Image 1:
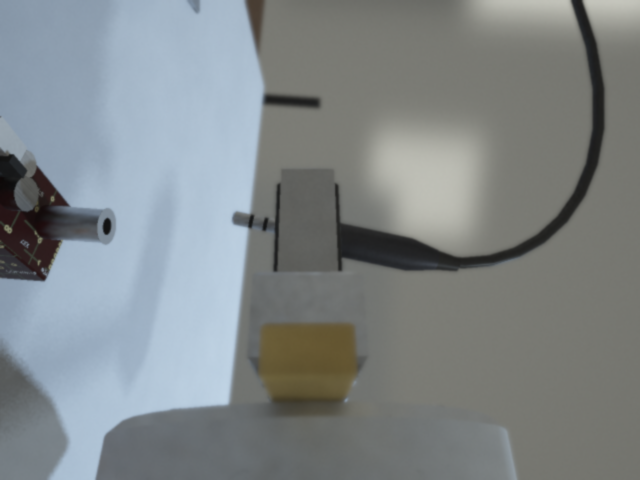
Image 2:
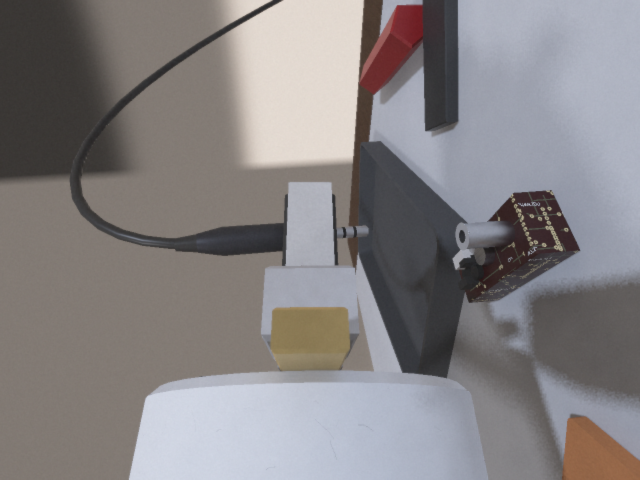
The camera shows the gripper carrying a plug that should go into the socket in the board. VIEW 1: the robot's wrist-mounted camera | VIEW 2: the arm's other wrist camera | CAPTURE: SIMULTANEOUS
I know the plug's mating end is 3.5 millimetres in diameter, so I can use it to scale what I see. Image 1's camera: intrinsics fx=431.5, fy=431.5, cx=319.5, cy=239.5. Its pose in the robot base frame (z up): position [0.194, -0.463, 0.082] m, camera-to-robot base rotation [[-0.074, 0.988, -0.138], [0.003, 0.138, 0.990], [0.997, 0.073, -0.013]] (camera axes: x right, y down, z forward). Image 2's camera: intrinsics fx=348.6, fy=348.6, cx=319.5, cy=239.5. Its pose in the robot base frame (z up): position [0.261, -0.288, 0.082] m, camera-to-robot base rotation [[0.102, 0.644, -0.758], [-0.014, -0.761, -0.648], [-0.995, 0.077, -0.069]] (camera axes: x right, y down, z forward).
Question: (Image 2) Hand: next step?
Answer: Tilt the plug's rear end 9 degrees farther from the camera, pivoting on its tip. Shift the plug 0.42 cm down in the image and 0.26 cm closer to the camera. Then slide it straight in.
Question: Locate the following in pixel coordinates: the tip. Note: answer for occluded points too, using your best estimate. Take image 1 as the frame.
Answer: (232, 217)
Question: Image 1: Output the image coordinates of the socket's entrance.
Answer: (106, 226)
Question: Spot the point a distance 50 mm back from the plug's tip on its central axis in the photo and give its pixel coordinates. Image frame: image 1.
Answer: (427, 258)
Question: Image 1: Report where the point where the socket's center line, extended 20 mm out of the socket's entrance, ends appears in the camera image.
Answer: (188, 232)
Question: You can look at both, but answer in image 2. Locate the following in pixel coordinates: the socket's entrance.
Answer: (462, 236)
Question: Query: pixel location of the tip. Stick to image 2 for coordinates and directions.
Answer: (367, 230)
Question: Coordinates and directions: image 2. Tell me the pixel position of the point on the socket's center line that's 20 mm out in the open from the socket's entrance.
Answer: (401, 241)
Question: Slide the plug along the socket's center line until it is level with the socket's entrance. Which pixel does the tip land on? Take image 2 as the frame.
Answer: (457, 224)
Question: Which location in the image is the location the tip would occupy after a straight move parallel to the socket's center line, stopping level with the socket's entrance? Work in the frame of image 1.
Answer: (112, 208)
